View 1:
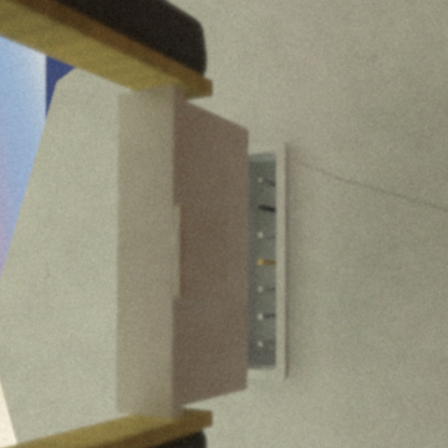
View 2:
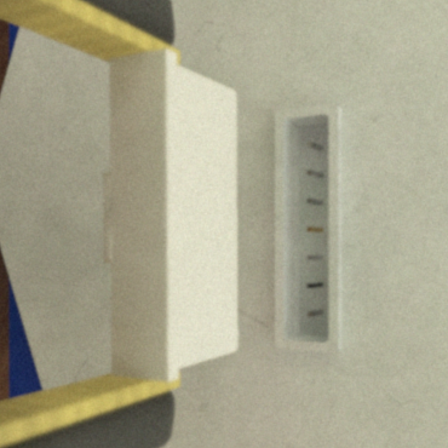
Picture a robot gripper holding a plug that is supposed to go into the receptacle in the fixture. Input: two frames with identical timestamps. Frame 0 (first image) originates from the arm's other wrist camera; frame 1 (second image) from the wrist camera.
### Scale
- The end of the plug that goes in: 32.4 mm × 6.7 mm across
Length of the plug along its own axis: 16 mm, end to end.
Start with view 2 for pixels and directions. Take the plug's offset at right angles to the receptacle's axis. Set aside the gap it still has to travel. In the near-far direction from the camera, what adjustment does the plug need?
Move it nearer the camera.
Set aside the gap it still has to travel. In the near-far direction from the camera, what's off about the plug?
It's too far from the camera.
